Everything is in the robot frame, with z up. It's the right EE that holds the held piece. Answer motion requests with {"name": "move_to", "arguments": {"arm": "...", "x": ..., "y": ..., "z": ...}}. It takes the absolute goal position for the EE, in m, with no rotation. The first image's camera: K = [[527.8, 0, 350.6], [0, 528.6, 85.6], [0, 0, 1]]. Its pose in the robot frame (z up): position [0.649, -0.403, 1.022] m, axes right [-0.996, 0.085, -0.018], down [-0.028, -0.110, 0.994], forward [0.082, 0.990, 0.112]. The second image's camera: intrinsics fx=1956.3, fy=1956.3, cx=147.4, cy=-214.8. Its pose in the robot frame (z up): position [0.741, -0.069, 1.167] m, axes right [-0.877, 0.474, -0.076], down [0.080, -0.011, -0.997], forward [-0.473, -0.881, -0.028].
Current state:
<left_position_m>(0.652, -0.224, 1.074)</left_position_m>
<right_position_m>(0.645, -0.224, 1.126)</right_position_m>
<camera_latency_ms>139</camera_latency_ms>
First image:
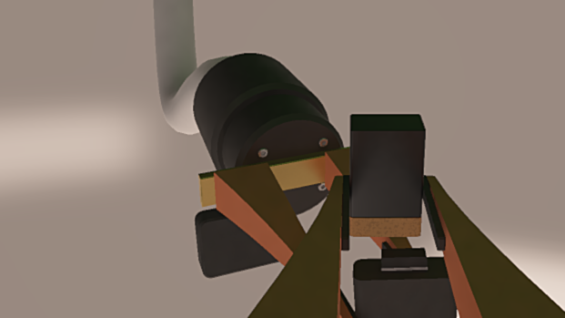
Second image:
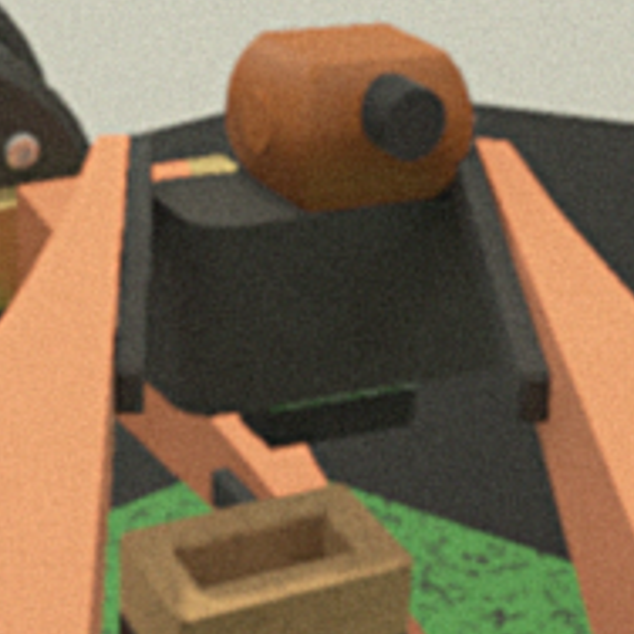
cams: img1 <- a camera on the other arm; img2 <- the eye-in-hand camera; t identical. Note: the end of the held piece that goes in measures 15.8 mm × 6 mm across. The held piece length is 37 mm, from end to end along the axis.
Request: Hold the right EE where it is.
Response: {"name": "move_to", "arguments": {"arm": "right", "x": 0.645, "y": -0.224, "z": 1.126}}
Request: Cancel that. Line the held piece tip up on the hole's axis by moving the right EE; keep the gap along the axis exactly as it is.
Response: {"name": "move_to", "arguments": {"arm": "right", "x": 0.652, "y": -0.223, "z": 1.126}}
